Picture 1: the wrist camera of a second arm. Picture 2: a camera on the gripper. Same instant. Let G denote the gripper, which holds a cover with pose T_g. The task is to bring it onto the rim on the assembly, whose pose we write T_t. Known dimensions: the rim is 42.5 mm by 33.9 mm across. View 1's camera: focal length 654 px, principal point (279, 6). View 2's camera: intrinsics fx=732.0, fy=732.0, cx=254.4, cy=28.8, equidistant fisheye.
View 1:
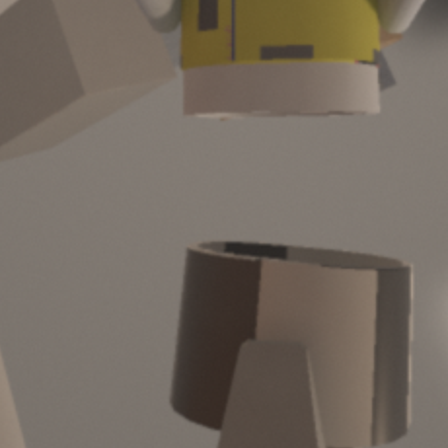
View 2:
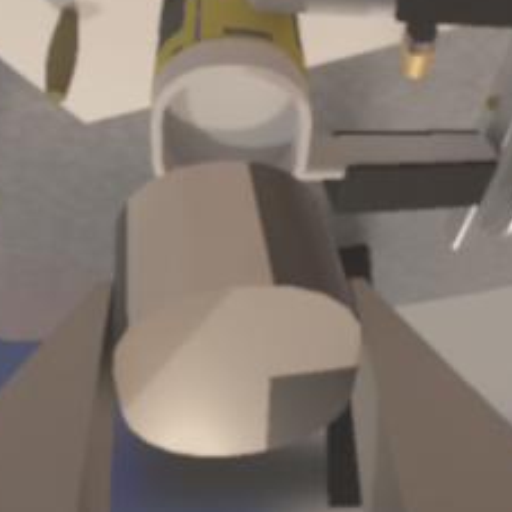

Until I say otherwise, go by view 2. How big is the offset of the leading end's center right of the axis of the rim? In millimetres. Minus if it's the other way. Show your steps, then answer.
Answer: Leading end at (220, 259), rim at (230, 145)
Gap along the axis ≈ 29.2 mm
Pushed straight on, it lands at (219, 156)
Its miss has a component of 11.4 px left
Scale that way ≈ 4.62 px/mm
Offset = 11.4 / 4.62 = 2.5 mm
So: -2.5

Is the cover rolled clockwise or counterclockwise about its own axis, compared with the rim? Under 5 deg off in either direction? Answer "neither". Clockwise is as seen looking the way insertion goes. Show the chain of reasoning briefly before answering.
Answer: Across its leading end, its midline runs from (117, 265) to (321, 249)
Matched to the rim, that would run from (117, 263) to (321, 252)
So it's rolled about 2° counterclockwise
So: neither

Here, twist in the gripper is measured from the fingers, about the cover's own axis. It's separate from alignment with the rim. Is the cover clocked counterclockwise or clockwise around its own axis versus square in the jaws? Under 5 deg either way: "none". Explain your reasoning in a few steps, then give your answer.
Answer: Across its leading end, its midline runs from (117, 265) to (321, 249)
Square in the fingers, that would run from (117, 264) to (321, 250)
So it's rolled about 1° counterclockwise
So: none

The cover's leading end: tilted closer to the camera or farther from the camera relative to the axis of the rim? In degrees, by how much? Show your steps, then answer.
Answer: Leading end at (220, 259)
20 mm back along its center line: (232, 341)
If it were straight, that would be at (222, 347)
The difference has a component of 5.2 px closer to the camera
At about 3.14 px/mm, that's 5.2 / 3.14 = 1.7 mm
Its back end leans asin(1.7 / 20) = 5° that way, so its leading end points farther from the camera
So: Farther, 5 deg

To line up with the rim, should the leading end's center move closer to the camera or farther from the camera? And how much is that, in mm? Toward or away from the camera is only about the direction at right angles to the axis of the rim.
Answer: Closer, 3.0 mm

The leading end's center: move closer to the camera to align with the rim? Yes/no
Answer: Yes

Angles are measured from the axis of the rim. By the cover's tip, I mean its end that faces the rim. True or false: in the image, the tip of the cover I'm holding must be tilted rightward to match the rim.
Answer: True

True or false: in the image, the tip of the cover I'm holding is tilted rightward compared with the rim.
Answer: False
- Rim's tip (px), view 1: (281, 114)
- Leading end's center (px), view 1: (299, 253)
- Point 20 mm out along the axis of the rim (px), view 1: (283, 209)
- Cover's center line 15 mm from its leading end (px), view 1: (294, 329)
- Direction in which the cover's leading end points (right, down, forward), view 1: [0.08, -0.96, 0.27]
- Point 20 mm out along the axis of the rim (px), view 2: (232, 213)
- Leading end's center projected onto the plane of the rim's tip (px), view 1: (296, 114)

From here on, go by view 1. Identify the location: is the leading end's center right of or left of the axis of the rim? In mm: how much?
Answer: Right, 3.3 mm
